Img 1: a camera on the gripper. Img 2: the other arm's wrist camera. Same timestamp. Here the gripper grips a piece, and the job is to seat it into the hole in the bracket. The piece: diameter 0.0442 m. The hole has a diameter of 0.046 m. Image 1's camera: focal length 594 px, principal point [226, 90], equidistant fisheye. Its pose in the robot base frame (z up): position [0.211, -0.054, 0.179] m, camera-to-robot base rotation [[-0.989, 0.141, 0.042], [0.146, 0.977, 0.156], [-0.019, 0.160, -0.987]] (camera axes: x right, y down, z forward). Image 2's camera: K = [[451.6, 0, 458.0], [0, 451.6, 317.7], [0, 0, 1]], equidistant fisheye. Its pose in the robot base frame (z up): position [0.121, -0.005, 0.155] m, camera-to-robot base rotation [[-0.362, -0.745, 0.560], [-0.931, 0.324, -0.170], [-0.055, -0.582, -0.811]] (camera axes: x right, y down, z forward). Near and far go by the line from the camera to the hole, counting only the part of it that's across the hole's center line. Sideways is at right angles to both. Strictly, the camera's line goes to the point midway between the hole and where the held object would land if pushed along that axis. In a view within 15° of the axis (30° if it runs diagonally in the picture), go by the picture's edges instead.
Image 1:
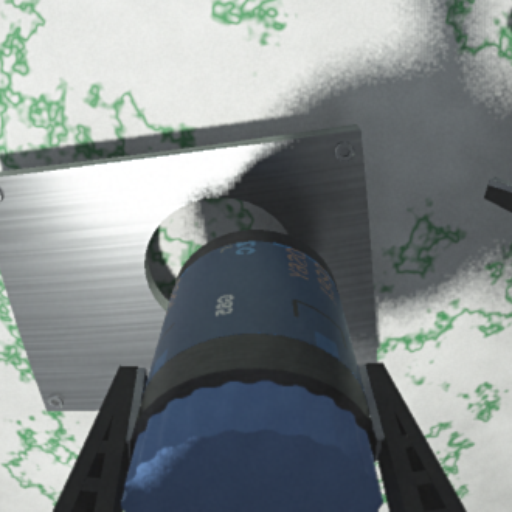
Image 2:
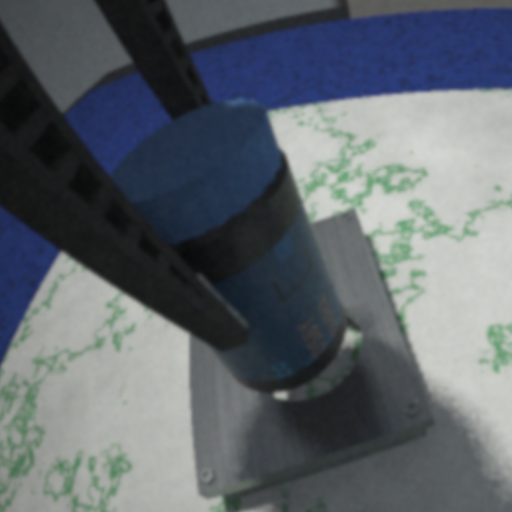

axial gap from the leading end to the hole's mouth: 2.03 cm
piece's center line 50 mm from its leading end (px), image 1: [253, 422]
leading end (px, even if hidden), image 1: [255, 301]
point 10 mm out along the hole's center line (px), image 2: [295, 331]
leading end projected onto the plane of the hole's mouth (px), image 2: [305, 368]

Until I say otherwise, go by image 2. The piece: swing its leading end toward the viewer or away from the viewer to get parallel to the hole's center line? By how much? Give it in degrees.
away, 1.4°

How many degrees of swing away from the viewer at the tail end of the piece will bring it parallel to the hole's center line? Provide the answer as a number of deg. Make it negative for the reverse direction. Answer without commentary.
-1.4
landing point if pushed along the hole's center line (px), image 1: [253, 268]
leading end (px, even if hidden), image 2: [285, 338]
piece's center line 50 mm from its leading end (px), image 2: [222, 226]

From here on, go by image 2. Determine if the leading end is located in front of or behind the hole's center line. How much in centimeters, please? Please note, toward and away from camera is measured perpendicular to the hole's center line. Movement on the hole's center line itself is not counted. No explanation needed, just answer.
in front, 0.90 cm

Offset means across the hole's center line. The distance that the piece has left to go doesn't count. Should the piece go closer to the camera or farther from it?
Farther
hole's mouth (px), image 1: [220, 268]
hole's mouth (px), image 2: [304, 346]

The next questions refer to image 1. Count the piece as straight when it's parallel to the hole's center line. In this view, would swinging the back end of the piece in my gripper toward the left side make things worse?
Yes

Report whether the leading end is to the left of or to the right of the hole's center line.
right

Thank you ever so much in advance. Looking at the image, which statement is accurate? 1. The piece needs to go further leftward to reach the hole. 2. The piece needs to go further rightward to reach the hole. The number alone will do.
1
